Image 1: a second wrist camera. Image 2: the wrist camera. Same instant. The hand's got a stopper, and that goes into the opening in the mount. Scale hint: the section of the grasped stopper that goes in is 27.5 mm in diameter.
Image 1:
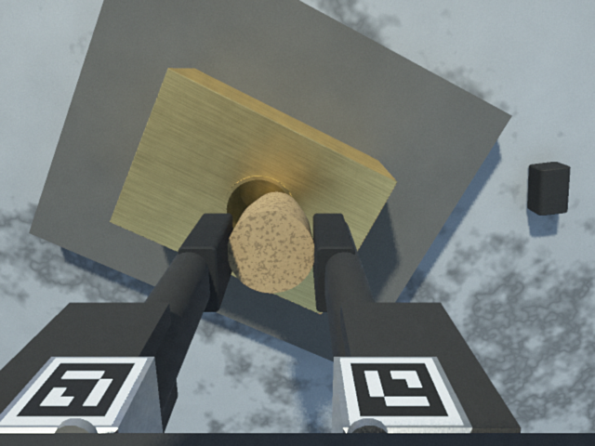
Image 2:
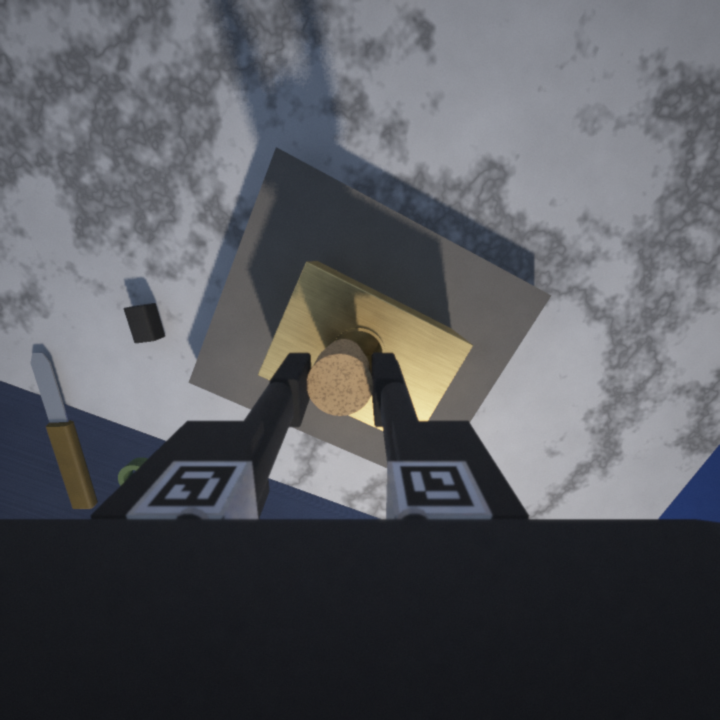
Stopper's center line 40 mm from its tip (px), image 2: (340, 383)
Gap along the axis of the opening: 6.0 mm
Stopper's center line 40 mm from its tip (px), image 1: (271, 250)
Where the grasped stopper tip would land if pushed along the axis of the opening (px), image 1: (277, 212)
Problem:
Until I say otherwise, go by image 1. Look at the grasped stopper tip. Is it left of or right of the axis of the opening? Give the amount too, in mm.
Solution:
Right, 7.7 mm
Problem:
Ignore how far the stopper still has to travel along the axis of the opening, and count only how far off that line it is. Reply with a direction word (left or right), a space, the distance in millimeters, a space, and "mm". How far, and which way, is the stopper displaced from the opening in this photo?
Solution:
right 7.7 mm
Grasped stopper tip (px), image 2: (344, 357)
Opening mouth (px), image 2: (358, 354)
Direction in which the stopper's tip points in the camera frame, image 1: [0.00, -0.30, 0.95]
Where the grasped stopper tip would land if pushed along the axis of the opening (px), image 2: (344, 354)
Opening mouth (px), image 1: (259, 211)
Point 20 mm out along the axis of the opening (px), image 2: (358, 365)
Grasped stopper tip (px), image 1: (276, 216)
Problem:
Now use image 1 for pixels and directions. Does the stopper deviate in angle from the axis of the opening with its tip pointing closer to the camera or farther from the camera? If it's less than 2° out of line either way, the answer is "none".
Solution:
none
